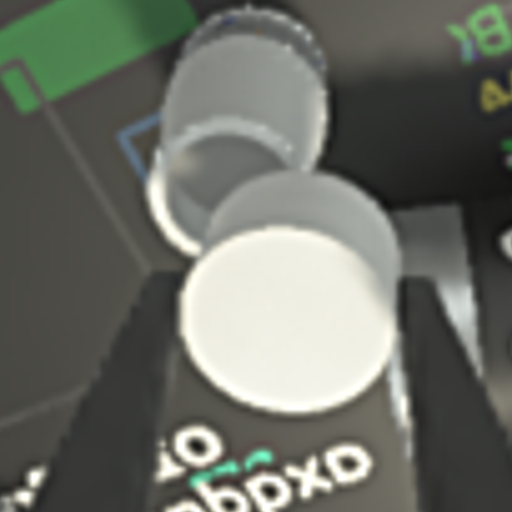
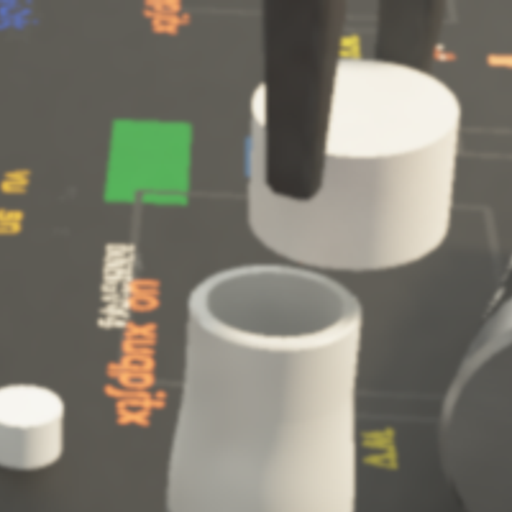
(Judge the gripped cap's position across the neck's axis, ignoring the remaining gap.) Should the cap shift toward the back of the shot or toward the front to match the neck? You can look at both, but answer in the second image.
Toward the front
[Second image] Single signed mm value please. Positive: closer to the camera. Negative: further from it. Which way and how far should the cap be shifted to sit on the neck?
10.9
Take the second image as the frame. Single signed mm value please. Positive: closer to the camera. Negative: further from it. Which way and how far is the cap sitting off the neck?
-10.9
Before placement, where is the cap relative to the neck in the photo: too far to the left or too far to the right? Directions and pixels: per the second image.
It's too far to the right.
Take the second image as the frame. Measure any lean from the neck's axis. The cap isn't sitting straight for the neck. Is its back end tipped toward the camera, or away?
Toward
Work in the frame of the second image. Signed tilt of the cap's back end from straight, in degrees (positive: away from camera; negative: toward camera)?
-4°
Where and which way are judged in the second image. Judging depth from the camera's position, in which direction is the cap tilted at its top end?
Toward the camera's position
